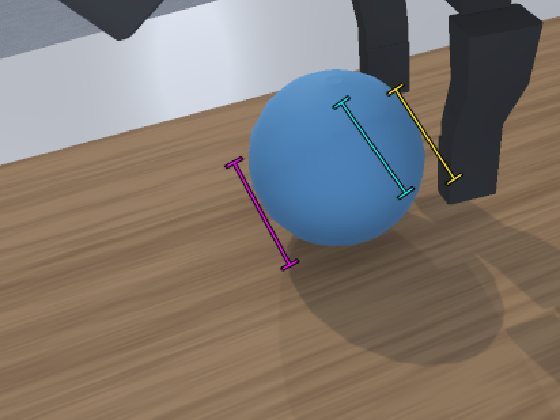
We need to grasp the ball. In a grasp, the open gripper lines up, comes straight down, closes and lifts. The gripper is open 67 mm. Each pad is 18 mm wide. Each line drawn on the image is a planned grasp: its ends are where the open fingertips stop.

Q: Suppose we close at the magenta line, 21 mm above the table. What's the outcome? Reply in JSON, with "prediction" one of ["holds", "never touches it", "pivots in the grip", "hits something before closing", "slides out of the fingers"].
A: {"prediction": "slides out of the fingers"}
